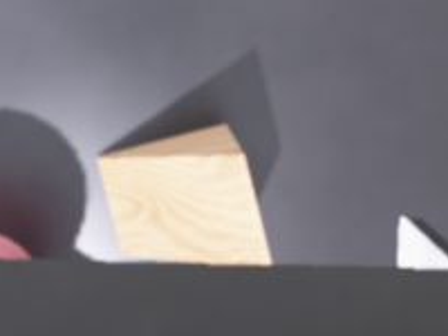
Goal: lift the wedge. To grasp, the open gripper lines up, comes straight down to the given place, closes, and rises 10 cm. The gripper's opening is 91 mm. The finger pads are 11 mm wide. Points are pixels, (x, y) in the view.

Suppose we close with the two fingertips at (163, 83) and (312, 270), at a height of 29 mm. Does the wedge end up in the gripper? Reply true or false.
false
